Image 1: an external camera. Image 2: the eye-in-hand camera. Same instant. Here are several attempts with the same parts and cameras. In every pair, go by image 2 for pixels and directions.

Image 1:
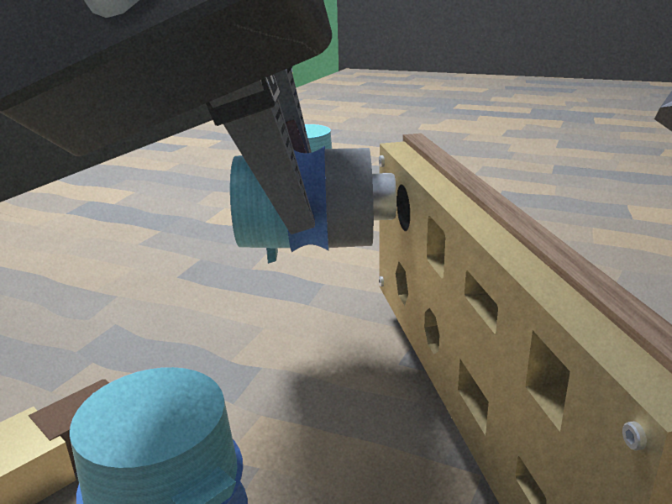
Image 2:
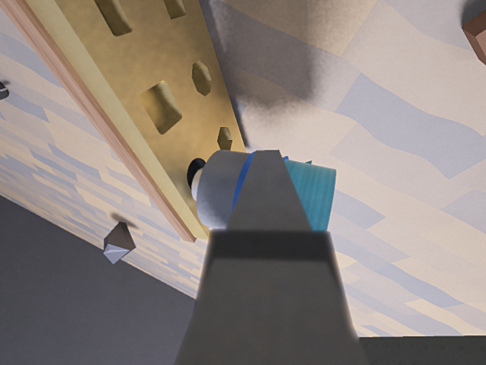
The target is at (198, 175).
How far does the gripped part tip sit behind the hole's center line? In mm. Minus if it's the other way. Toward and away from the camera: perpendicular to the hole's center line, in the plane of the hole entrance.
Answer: -1.3
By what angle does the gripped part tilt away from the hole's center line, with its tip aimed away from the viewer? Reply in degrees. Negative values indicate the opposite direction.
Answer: -8
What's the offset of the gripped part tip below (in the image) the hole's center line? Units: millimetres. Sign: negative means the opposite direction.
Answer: 4.2
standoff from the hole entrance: 2.7 mm

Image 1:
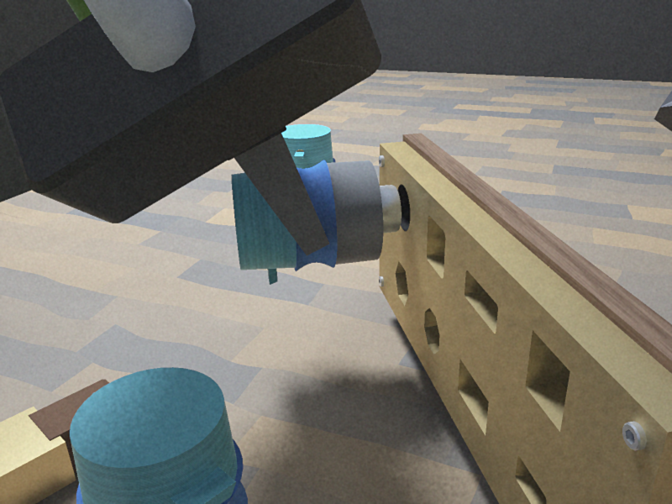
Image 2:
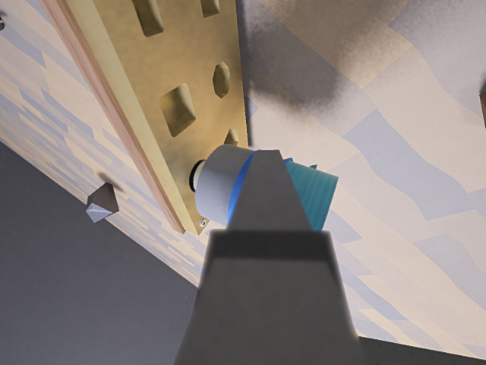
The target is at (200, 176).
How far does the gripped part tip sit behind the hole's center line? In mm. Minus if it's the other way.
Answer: -2.1
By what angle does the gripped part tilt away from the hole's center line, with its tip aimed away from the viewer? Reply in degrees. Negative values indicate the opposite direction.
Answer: -1
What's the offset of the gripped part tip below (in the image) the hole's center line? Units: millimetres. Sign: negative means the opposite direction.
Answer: -0.5
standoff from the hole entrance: 3.4 mm

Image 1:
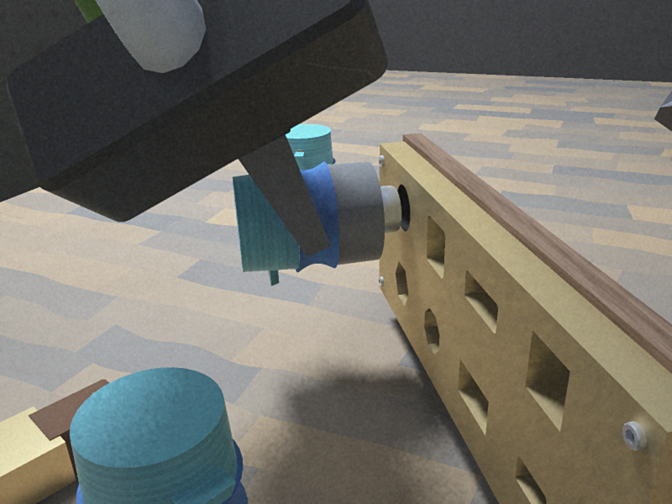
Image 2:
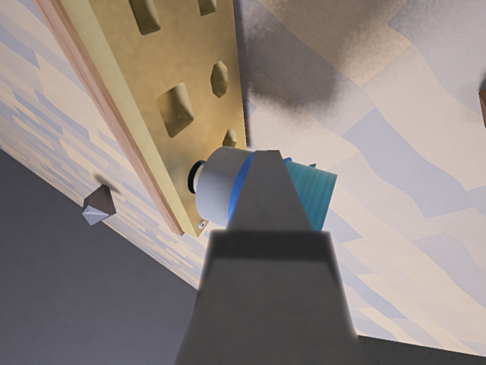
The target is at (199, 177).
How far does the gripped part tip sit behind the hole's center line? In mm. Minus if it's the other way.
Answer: 0.0
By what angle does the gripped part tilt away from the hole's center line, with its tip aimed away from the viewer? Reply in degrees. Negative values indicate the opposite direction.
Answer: 0
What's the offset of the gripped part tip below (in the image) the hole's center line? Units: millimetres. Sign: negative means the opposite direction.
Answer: 0.0
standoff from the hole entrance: 3.0 mm

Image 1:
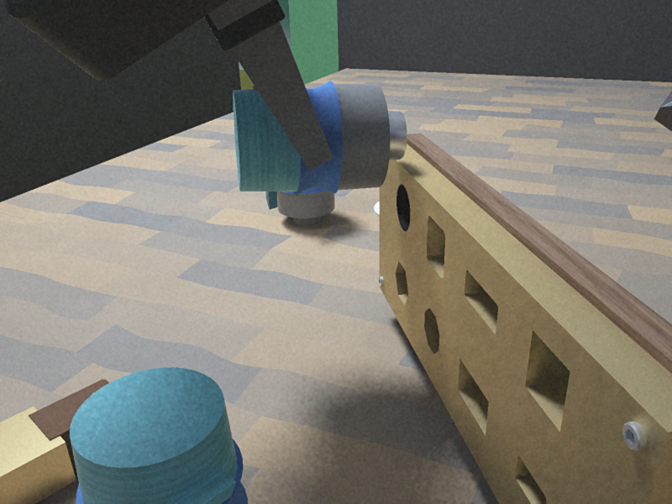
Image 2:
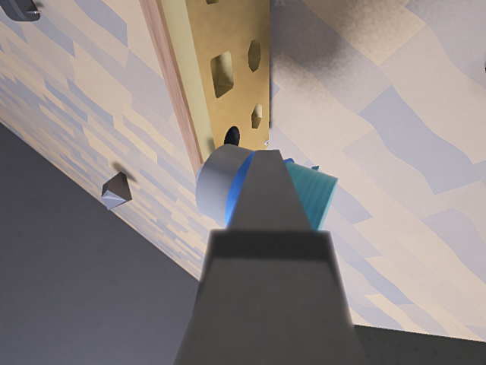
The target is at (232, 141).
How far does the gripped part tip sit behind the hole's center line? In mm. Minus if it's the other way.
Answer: -15.8
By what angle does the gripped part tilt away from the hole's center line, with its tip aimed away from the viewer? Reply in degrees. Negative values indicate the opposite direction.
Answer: 2
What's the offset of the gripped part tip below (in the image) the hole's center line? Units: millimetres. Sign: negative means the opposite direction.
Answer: 19.9
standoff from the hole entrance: 0.5 mm

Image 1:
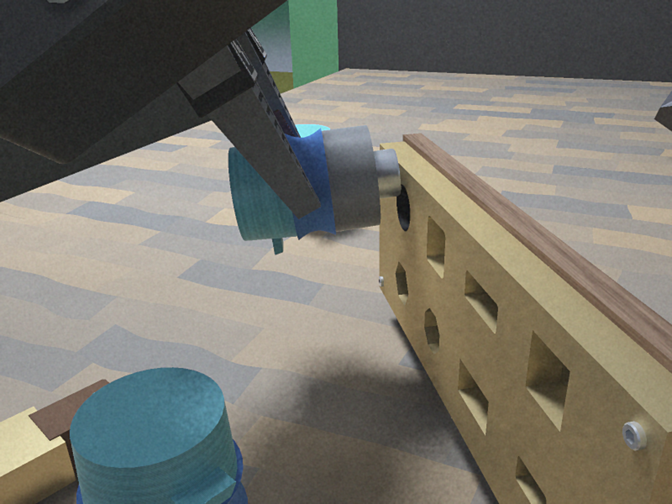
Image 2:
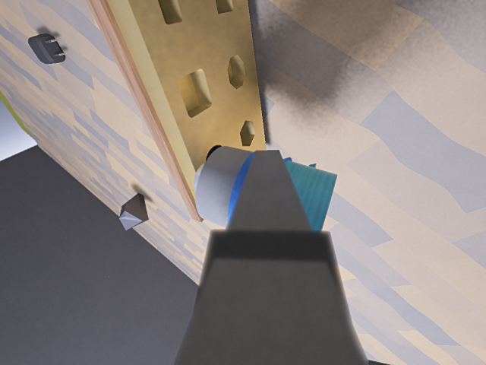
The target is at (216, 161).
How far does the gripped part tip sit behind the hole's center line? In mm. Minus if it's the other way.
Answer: -8.6
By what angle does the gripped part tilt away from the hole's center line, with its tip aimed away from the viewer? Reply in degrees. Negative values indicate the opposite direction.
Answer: -9
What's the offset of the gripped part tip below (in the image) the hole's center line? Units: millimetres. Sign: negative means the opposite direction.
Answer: 9.9
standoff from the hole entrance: 2.3 mm

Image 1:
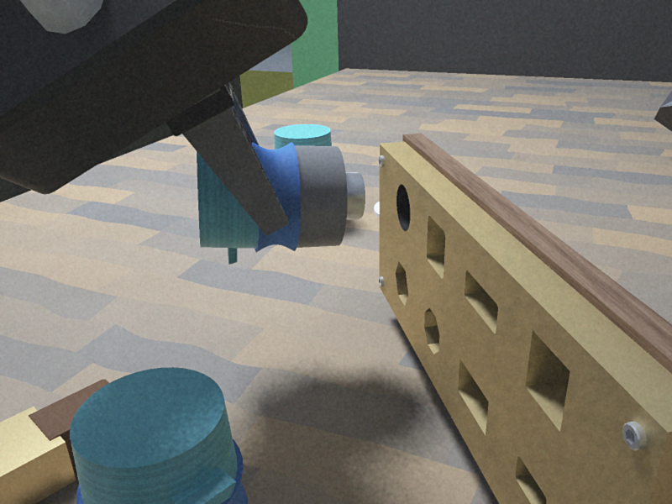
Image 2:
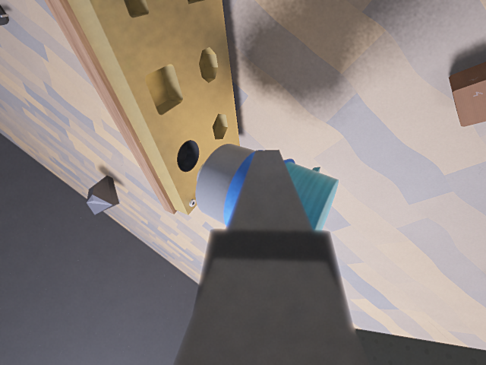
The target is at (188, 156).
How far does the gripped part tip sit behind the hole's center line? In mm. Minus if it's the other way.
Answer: -0.7
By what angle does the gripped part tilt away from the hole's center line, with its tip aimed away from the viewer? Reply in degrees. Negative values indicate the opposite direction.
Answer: 3
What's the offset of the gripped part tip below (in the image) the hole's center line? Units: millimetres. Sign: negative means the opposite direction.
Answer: 5.8
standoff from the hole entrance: 14.9 mm
